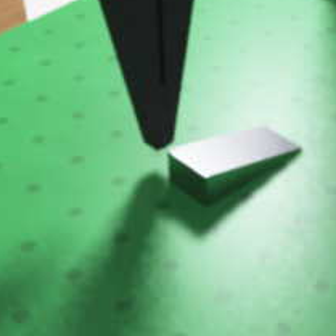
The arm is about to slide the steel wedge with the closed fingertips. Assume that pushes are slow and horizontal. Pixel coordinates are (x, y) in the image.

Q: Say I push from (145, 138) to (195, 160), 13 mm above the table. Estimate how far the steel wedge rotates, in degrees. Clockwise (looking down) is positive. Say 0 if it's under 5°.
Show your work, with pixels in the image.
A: In the image, it goes mostly right.
The center of mass is at (225, 162). Projected to the push's height, it's at (225, 154).
The push's line passes below the center of mass.
Pushing right, below the center of mass, turns it counterclockwise.
Answer: -15
